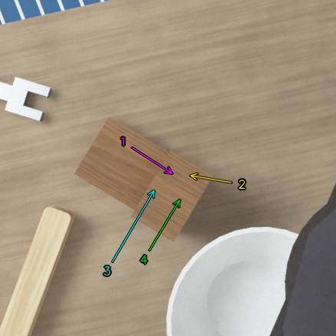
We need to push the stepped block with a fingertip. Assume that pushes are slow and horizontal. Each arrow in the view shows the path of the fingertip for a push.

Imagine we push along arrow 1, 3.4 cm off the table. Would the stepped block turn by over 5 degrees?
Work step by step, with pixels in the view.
The push goes from [132, 147] to [171, 173].
In the view, it goes mostly right.
The center of mass is at [156, 184].
The push's line passes above the center of mass.
Pushing right, above the center of mass, turns it clockwise.
Answer: Yes
